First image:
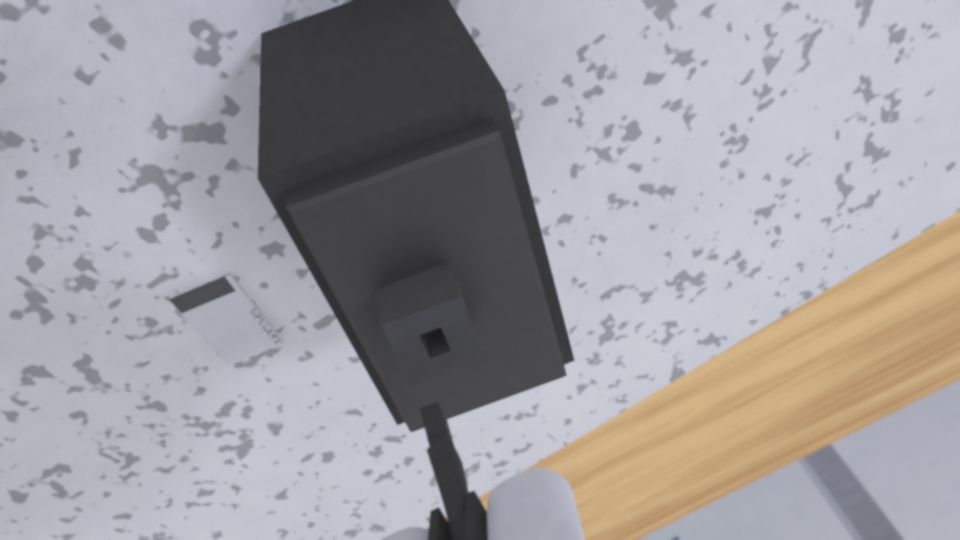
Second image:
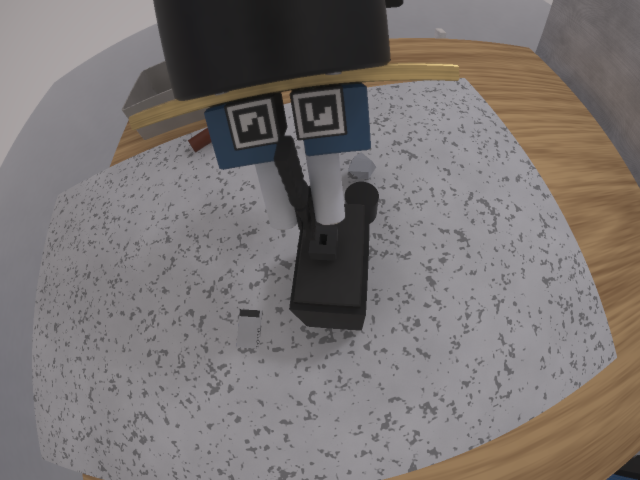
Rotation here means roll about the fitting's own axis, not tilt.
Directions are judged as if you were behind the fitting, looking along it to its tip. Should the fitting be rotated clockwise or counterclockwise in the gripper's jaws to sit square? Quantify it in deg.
10 degrees counterclockwise
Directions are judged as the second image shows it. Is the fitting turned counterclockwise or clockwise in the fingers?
Clockwise
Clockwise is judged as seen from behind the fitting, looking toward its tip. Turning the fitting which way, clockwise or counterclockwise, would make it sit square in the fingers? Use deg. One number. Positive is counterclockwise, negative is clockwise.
+10
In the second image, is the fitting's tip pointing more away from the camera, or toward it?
Away
